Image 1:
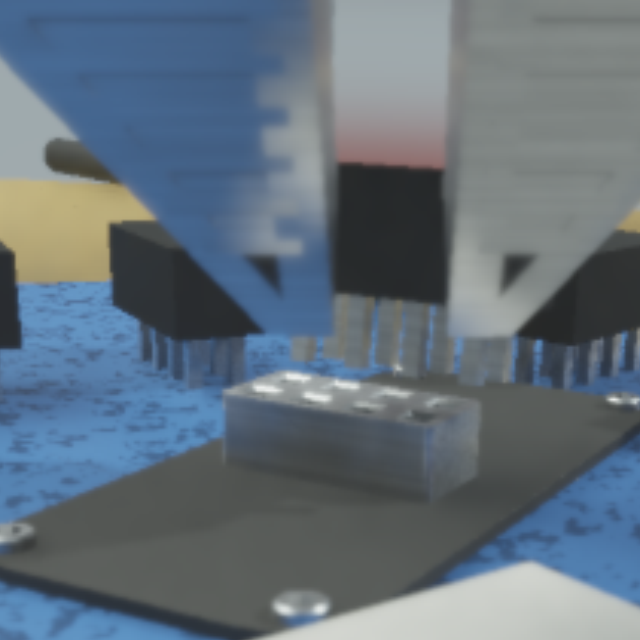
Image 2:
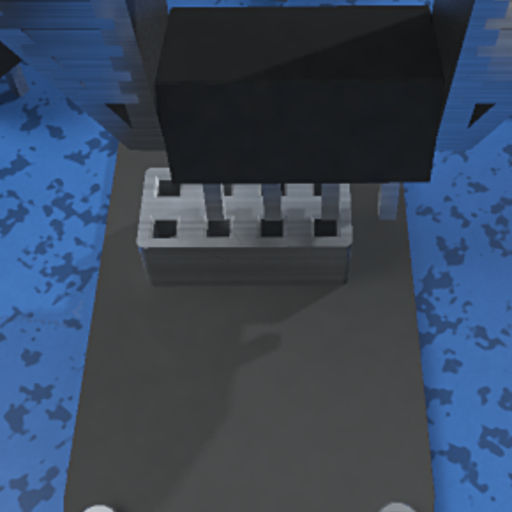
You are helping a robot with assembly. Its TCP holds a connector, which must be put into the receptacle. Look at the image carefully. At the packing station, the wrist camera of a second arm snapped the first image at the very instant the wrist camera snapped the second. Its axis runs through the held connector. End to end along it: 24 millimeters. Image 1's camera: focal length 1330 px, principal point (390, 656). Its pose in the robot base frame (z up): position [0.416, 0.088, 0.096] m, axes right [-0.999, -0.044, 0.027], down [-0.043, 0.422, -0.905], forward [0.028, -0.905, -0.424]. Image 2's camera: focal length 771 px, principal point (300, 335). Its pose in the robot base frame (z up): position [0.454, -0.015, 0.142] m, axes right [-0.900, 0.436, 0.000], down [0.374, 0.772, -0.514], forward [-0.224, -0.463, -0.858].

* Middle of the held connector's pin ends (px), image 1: (399, 370)
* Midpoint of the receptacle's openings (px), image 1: (351, 396)
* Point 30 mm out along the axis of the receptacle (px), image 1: (354, 157)
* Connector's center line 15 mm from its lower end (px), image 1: (409, 248)
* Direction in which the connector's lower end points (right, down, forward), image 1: [-0.08, 0.95, 0.30]
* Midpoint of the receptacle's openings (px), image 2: (245, 205)
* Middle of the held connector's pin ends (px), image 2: (301, 195)
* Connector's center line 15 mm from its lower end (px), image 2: (300, 106)
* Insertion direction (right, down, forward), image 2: [0.00, 0.51, 0.86]
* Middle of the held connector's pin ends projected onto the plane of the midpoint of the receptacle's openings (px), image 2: (301, 218)
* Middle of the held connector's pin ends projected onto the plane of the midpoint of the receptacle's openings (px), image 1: (397, 409)
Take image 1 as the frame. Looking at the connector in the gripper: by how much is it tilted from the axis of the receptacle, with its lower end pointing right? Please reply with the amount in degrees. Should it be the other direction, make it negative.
-3
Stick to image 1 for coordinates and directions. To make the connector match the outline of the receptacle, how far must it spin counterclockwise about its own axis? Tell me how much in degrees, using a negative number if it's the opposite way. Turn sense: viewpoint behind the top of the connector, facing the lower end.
0
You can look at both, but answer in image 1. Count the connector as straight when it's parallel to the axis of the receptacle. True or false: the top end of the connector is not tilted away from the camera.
False
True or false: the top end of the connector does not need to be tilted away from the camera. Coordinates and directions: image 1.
True
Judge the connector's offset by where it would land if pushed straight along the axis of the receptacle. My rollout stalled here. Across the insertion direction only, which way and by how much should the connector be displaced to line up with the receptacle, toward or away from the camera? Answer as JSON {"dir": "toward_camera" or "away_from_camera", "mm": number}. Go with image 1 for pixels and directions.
{"dir": "away_from_camera", "mm": 6.2}
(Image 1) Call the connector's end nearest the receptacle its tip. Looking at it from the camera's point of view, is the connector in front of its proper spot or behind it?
front
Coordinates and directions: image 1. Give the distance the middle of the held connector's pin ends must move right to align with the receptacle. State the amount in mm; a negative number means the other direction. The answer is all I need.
-6.2
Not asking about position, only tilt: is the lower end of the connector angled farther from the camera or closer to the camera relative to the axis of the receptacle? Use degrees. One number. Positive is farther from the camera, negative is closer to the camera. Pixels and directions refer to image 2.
-8
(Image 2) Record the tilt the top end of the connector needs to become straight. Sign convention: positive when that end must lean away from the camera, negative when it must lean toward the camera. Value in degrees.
-8°
